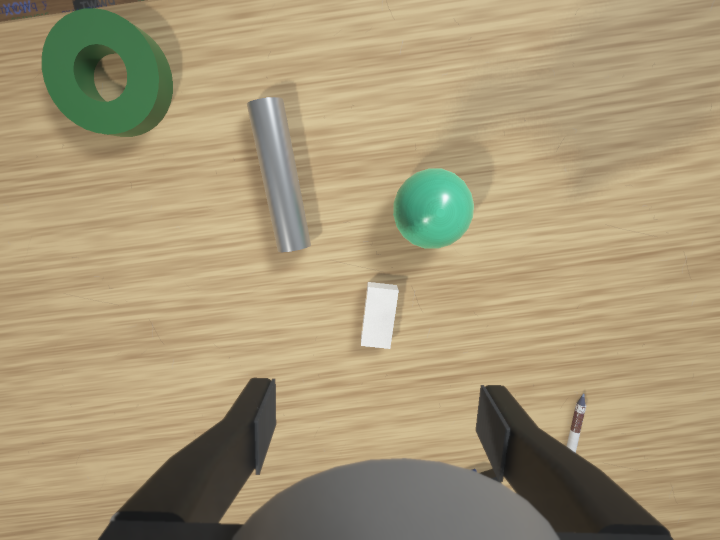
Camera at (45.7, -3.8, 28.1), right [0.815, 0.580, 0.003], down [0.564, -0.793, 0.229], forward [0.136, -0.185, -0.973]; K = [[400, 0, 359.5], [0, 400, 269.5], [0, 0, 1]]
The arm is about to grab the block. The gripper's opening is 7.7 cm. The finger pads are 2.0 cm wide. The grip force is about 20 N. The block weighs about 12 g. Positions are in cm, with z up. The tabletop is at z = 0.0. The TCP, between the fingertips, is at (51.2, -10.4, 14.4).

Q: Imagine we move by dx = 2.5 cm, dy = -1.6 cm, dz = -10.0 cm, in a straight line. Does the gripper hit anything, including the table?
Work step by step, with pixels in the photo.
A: Path of the gripper's tip: (377, 404) to (387, 356)
Height above the table: 14.4 cm to 4.4 cm
Nothing is in the way.
Answer: No.

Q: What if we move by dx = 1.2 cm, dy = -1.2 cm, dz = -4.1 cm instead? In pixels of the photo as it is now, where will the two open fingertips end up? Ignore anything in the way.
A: (299, 386) and (456, 391)

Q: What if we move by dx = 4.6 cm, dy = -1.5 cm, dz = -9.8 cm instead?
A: (354, 372) and (474, 375)

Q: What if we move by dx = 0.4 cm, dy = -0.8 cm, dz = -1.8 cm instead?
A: (283, 397) and (462, 402)

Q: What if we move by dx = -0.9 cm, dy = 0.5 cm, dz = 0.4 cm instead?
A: (262, 384) and (472, 391)

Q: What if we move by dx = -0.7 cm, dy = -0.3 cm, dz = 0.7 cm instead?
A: (252, 407) and (463, 413)

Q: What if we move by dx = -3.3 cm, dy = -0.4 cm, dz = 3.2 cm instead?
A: (153, 414) and (415, 422)

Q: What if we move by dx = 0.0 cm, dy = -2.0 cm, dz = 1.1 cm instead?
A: (240, 459) and (452, 465)
